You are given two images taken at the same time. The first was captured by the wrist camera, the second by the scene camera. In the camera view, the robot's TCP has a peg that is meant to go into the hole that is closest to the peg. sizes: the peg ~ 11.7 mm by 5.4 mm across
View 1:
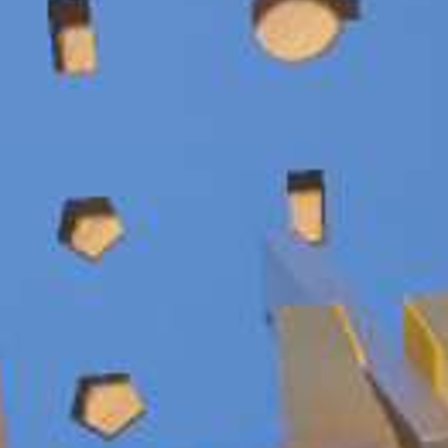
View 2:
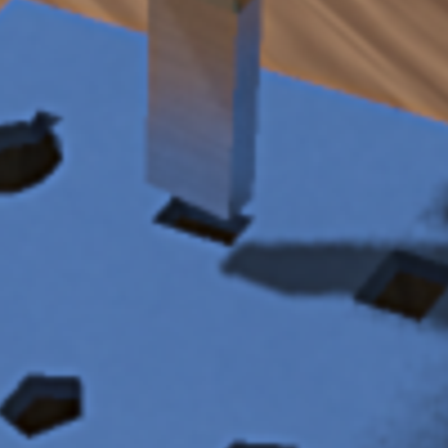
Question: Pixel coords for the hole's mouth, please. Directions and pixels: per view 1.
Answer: (306, 208)
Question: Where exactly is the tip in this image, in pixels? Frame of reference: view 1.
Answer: (279, 266)
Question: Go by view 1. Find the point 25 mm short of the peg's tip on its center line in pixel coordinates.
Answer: (328, 331)
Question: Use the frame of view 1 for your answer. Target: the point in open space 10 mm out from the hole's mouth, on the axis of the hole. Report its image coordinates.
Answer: (315, 218)
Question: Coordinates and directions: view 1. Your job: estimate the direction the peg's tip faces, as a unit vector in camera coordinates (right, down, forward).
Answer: [-0.14, -0.43, 0.89]
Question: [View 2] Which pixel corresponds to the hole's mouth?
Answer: (202, 220)
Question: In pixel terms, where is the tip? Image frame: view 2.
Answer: (199, 192)
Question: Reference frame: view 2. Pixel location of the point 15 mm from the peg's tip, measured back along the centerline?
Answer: (202, 94)
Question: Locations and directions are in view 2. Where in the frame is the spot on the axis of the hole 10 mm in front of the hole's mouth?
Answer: (186, 159)
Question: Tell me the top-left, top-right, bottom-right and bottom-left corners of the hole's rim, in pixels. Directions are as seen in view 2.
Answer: (175, 193), (255, 218), (230, 247), (150, 221)
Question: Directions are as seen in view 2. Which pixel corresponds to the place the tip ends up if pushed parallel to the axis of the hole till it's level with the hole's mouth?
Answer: (219, 264)
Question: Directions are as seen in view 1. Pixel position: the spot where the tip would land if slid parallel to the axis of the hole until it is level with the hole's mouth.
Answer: (270, 252)
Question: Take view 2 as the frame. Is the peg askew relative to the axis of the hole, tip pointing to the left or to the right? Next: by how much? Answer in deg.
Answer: 13.1° left
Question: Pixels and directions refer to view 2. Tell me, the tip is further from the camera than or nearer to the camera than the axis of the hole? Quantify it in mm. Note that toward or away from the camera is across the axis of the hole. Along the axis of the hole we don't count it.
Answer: 8.8 mm nearer
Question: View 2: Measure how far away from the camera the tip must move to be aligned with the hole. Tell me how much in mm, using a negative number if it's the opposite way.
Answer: 8.8
